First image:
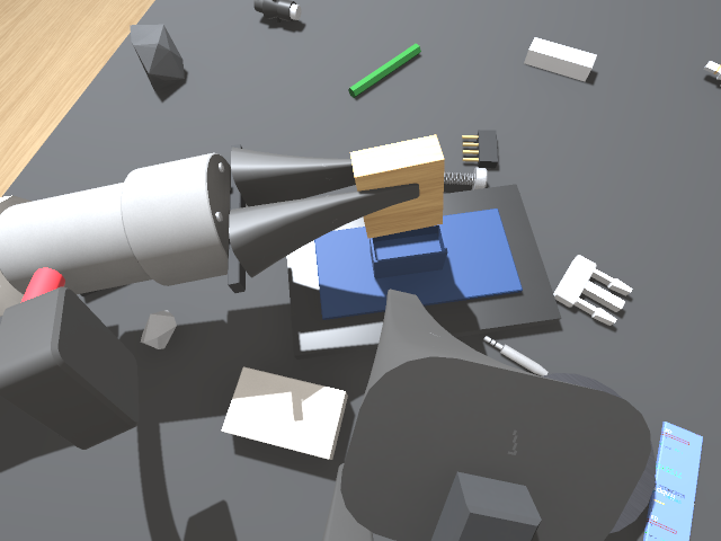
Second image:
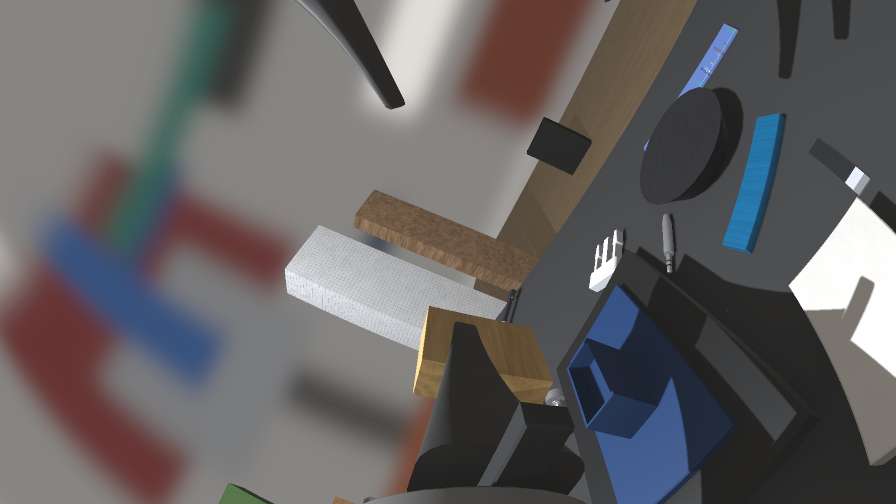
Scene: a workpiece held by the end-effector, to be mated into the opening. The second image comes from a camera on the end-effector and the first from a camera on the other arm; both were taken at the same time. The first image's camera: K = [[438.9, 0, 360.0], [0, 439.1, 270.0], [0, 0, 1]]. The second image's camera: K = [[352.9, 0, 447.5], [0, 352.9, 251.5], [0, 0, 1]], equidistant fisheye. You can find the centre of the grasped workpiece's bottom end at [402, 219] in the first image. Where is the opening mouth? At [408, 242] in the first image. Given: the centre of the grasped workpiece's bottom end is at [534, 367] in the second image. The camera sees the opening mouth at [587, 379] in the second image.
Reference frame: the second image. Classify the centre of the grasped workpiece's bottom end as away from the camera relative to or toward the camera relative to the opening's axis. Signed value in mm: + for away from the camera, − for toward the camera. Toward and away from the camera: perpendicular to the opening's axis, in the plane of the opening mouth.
-5.1

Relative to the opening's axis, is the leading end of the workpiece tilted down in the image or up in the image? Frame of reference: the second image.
Up

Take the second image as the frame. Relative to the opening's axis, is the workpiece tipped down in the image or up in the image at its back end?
Down

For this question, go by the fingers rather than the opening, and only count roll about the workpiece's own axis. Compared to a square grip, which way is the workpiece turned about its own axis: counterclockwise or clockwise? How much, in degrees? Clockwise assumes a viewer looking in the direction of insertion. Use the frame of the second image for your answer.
0°
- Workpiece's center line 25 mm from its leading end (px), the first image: [399, 192]
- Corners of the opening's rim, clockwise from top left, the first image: [371, 234], [439, 225], [445, 250], [375, 260]
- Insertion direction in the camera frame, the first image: [0.04, 0.40, 0.91]
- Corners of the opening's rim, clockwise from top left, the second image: [586, 340], [611, 393], [587, 424], [568, 368]
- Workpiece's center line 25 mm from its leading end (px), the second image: [483, 358]
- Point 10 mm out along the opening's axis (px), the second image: [571, 374]
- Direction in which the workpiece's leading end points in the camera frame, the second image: [0.97, 0.23, 0.06]
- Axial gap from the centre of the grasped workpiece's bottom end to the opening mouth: 32.1 mm
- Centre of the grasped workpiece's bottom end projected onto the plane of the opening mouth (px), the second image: [590, 385]
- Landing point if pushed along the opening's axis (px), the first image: [399, 244]

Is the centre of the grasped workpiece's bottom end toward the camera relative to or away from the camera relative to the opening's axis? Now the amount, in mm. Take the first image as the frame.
1.9 mm toward

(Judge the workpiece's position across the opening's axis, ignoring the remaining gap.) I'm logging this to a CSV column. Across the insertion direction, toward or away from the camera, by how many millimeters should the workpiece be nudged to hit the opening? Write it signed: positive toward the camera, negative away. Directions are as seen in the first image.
-1.9
